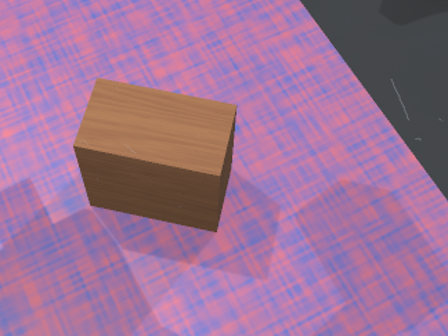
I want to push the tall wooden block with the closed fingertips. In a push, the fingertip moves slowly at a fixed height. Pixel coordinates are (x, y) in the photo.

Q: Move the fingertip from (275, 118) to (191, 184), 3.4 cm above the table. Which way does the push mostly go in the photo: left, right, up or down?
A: left

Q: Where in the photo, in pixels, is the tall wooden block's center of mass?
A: (159, 158)

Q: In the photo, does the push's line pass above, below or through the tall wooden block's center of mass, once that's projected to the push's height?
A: Below it

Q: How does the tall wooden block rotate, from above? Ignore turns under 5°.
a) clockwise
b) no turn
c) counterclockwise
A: a
